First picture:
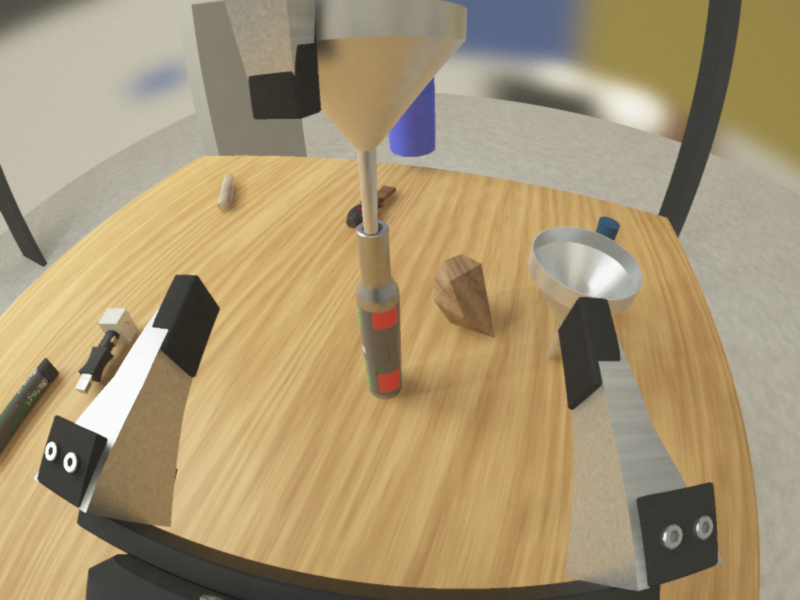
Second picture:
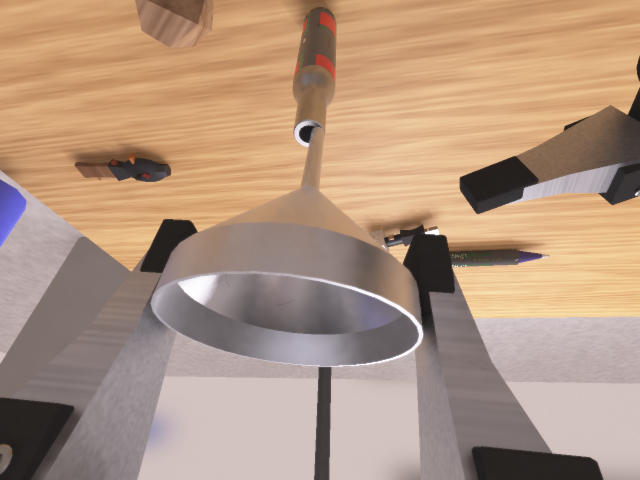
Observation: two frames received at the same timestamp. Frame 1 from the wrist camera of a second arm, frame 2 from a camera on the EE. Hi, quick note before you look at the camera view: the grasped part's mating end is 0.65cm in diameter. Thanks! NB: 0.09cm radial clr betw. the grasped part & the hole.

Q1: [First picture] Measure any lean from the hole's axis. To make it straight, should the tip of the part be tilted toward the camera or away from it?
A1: The tip should be tilted 2° away from the camera.
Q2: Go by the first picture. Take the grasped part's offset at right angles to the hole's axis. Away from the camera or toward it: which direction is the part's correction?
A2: Away from the camera.
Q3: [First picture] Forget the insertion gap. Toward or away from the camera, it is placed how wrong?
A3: Too much toward the camera
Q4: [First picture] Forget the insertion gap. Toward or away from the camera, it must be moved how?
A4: Away from the camera
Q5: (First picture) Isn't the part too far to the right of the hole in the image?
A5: No
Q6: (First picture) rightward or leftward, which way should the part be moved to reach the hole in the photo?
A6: rightward
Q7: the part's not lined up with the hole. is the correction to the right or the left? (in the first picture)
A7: to the right
